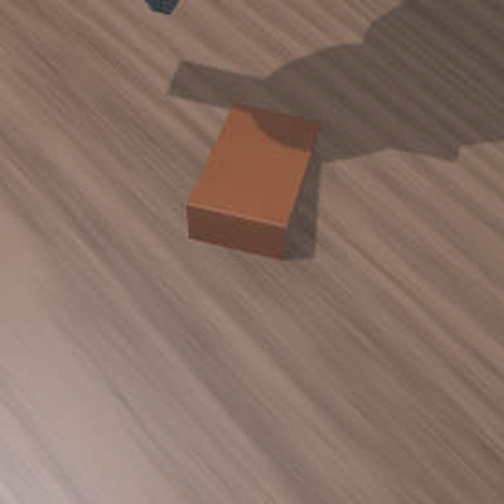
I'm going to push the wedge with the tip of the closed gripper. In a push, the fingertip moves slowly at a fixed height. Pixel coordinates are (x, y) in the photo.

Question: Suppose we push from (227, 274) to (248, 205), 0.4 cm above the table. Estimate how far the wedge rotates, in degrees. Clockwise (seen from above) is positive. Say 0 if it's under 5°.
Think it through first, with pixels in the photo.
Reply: In the photo, it goes mostly up.
The center of mass is at (251, 187). Projected to the push's height, it's at (251, 195).
The push's line passes through the center of mass.
Pushing up, through the center of mass, slides it with almost no turn.
Answer: 0
